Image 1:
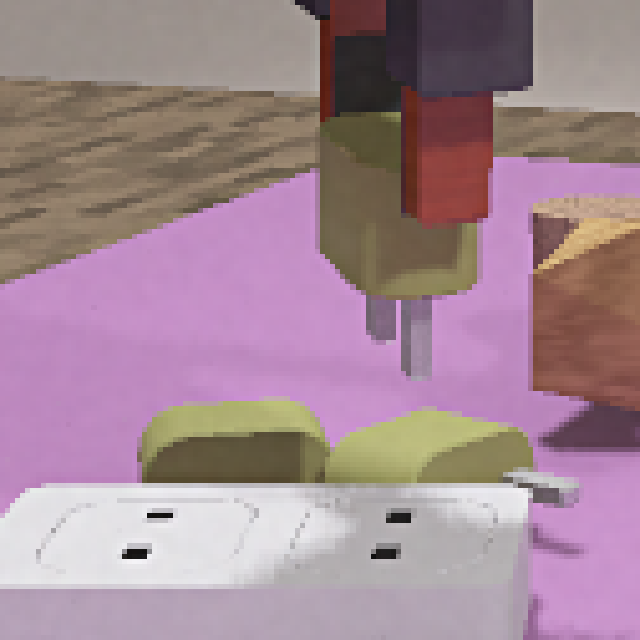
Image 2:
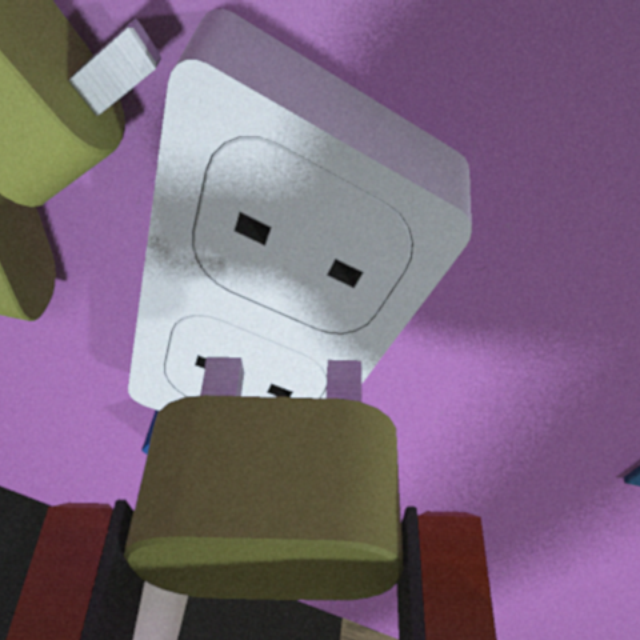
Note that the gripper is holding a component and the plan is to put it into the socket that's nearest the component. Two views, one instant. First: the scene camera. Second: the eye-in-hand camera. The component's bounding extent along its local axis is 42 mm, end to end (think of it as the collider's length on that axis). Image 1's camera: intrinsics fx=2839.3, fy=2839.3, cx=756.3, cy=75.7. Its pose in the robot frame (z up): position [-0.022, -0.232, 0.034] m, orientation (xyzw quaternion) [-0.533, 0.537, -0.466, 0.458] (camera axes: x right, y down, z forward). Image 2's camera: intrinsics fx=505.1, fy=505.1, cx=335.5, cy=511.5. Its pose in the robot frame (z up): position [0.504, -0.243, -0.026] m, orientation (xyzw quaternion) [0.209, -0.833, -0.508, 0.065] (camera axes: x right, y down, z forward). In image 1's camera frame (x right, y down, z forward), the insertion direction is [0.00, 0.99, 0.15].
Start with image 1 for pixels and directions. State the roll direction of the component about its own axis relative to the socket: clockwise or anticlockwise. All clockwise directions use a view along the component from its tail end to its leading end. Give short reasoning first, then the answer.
Across its leading end, its midline runs from [387, 358] to [408, 355]
Matched to the socket, that would run from [387, 356] to [409, 357]
So it's rolled about 24° anticlockwise
Answer: Anticlockwise
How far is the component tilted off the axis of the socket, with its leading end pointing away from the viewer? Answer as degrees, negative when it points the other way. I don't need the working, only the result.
5
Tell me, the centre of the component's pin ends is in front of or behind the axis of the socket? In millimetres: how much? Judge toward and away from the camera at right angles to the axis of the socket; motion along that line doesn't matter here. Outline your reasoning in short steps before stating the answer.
Image 1: leading end at [398, 356], socket at [393, 533]
Image 2: leading end at [285, 364], socket at [300, 252]
Let g be the gap along the axis, d the offset away from image 1's camera, and s the offset to the right in image 1
s ≈ 1.4 mm
In image 1 it looks 32.3 mm out along the axis: 0.95 g + 0.3 d = 32.3
In image 2 it looks 1.8 mm across the axis (right is positive): -1.0 d + 0.05 s = 1.8
Solving: g = 34.5 mm, d = -1.7 mm
Answer: In front, 1.7 mm
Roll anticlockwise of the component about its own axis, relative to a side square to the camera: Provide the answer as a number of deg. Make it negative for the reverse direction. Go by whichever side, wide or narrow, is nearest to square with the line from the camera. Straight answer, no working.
17
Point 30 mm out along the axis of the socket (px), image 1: [390, 377]
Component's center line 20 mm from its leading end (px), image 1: [398, 253]
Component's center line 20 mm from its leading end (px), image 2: [277, 453]
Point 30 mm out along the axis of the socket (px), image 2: [278, 350]
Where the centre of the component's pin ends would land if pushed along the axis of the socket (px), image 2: [309, 249]
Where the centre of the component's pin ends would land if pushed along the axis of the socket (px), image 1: [401, 536]
